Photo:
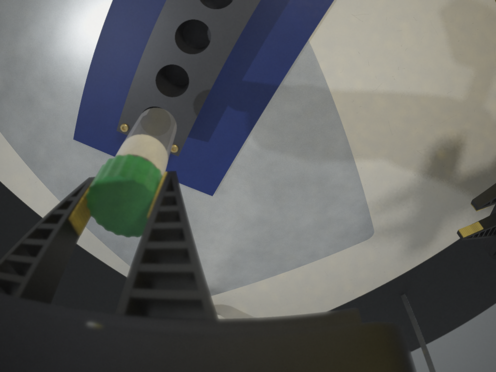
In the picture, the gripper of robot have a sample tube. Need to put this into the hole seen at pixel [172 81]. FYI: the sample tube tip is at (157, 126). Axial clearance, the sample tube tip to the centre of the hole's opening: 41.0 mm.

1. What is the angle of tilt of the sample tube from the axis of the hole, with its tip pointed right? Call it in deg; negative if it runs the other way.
-3.1
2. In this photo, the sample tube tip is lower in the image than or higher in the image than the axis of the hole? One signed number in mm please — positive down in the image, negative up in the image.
14.3
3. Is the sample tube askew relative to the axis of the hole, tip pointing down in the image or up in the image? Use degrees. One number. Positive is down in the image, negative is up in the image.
0.1
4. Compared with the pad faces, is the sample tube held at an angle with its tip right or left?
left
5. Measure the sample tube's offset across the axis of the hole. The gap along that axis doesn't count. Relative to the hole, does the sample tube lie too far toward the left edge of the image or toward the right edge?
It lies too far toward the left edge.
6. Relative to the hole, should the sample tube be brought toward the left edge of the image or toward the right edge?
It should be brought toward the right edge.
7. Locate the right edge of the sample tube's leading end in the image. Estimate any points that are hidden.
(174, 124)
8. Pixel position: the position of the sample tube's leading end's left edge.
(139, 127)
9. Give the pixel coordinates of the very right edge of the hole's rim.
(189, 79)
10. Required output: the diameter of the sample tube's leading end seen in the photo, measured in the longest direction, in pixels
36 px
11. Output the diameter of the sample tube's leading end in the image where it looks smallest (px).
33 px
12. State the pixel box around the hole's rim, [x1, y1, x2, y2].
[155, 64, 189, 97]
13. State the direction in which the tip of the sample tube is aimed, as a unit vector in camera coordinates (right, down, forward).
[-0.10, -0.59, 0.80]
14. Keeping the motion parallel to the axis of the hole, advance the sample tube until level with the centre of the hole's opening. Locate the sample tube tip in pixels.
(171, 101)
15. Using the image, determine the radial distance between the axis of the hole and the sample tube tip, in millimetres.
14.4 mm
